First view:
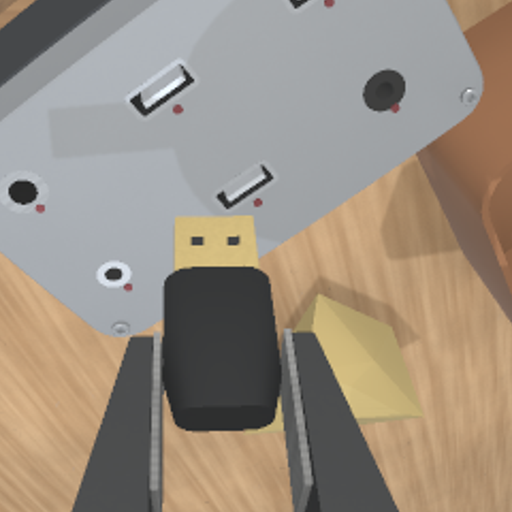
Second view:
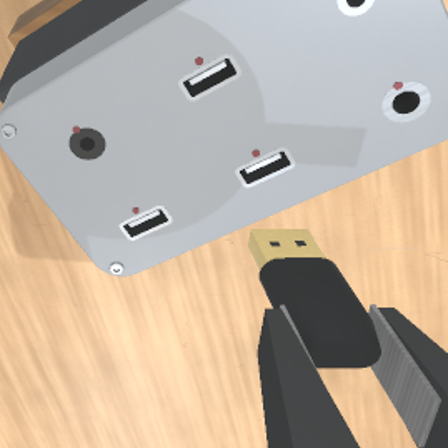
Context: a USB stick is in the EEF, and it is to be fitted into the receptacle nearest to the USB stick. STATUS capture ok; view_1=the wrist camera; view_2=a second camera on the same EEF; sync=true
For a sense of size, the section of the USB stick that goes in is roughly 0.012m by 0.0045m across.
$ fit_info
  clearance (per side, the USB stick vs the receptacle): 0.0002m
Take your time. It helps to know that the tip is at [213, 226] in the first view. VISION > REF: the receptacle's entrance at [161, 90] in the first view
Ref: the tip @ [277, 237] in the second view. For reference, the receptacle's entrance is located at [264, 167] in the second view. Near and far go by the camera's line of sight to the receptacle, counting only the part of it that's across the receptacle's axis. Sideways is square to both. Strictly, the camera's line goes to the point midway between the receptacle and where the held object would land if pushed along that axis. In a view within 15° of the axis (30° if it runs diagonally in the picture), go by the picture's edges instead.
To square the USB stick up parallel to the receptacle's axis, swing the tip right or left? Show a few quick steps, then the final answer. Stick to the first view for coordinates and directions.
Tip at [213, 226]
30 mm back along its center line: [222, 387]
If it were straight, that would be at [257, 372]
The difference has a component of 37.9 px left
At about 8.18 px/mm, that's 37.9 / 8.18 = 4.6 mm
Its back end leans asin(4.6 / 30) = 9° that way, so its tip points right
Final answer: Left
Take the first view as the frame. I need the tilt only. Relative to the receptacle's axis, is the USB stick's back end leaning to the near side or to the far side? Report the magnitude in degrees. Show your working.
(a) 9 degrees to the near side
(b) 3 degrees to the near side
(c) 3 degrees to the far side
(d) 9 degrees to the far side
If it were straight, the USB stick would be seen about 39° from end-on
It's seen about 42° from end-on
Its back end leans 42 - 39 = 3° to the far side, so its tip points to the near side
Final answer: c
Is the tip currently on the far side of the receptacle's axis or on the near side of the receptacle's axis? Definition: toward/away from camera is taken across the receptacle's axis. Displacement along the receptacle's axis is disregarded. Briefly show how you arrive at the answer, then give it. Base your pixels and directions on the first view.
The first view: tip at [213, 226], receptacle at [161, 90]
The second view: tip at [277, 237], receptacle at [264, 167]
Let g be the gap along the axis, d the offset away from the first view's camera, and s the offset to the right in the first view
s ≈ 2.2 mm
In the first view it looks 22.1 mm out along the axis: 0.45 g + 0.89 d - 0.02 s = 22.1
In the second view it looks 14.8 mm out along the axis: 0.54 g - 0.83 d - 0.13 s = 14.8
Solving: g = 37.2 mm, d = 6.1 mm
Final answer: Far side
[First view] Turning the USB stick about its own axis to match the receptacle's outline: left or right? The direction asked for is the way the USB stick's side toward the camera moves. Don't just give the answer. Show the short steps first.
Across its tip, its midline runs from [174, 226] to [252, 225]
Matched to the receptacle, that would run from [182, 242] to [246, 208]
So it's rolled about 35° right
Final answer: Left
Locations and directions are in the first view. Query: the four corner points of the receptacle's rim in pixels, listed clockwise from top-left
[128, 100], [180, 62], [195, 81], [144, 117]
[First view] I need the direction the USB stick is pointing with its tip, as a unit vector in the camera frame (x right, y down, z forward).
[-0.02, -0.56, 0.83]
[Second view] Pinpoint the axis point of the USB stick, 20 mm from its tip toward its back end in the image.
[311, 298]
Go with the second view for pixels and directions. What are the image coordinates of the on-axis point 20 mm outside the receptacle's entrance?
[277, 212]
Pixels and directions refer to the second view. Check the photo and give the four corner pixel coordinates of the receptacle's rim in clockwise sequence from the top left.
[238, 171], [283, 150], [291, 164], [247, 184]
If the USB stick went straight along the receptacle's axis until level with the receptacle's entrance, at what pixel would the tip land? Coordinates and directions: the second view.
[254, 149]
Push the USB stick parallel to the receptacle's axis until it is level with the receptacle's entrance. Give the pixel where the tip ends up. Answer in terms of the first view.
[180, 113]
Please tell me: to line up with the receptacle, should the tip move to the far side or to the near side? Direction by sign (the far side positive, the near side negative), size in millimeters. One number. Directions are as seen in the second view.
6.3
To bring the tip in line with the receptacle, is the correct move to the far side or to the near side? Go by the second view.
Far side
